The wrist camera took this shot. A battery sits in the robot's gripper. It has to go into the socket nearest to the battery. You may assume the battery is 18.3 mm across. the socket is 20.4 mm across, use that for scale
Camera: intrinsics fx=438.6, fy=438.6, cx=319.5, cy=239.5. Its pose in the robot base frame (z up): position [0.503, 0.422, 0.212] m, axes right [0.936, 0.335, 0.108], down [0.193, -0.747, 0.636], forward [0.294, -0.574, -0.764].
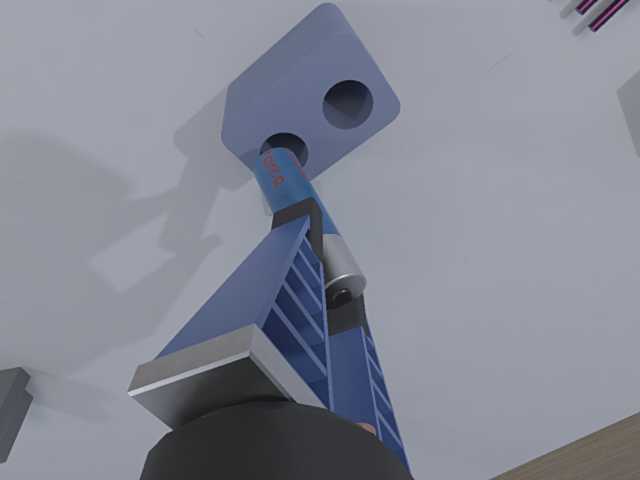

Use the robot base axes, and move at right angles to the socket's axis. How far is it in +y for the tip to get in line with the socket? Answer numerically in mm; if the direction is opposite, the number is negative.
1

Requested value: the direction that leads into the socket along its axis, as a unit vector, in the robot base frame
[0.00, 0.00, -1.00]

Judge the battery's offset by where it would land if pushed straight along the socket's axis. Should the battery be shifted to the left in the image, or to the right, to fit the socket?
It should be shifted to the right.

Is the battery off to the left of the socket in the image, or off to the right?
It's off to the left.

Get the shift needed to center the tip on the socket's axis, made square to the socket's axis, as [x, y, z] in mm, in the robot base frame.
[4.1, 0.7, 0.0]

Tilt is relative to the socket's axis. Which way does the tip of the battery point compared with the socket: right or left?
Left

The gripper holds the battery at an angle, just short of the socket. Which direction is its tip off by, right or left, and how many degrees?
Left, 16 degrees

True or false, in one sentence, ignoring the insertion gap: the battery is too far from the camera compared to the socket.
False, it is not too far from the camera.

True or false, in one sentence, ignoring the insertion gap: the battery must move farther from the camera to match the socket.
True, it must move farther from the camera.

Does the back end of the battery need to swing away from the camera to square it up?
No

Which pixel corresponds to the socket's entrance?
(284, 154)

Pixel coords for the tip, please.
(274, 165)

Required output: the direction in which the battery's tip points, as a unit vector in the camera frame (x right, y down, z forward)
[-0.38, -0.72, 0.58]

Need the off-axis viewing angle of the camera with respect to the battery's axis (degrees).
43°

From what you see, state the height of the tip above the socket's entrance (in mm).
10 mm

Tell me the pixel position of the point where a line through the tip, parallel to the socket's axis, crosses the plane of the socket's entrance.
(274, 153)
